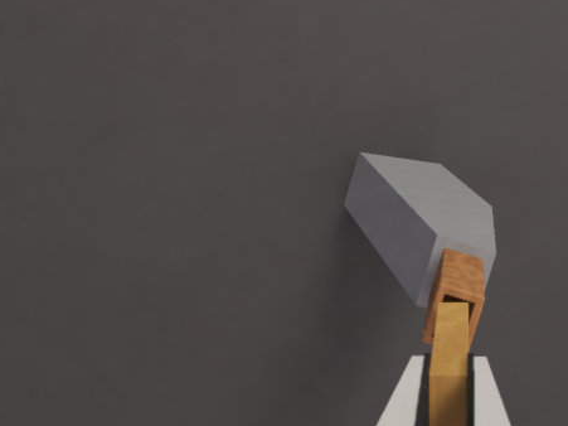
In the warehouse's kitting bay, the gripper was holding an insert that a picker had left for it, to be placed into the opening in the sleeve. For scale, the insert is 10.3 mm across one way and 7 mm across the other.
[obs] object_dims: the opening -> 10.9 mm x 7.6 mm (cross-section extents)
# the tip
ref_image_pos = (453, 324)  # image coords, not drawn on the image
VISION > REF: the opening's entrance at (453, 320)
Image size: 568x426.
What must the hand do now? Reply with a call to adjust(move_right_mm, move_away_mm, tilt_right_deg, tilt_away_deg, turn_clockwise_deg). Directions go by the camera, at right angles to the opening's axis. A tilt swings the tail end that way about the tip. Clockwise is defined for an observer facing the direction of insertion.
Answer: adjust(-0.1, 0.0, 0, 0, 17)
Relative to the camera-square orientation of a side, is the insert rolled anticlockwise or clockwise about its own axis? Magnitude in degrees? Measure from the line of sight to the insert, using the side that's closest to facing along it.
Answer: 4.0° anticlockwise
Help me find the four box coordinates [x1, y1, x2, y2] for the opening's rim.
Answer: [431, 293, 475, 346]
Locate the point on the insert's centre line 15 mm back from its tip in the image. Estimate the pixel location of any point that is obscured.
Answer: (451, 362)
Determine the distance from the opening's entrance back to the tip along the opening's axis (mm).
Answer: 2.1
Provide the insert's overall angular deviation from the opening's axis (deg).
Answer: 0.0
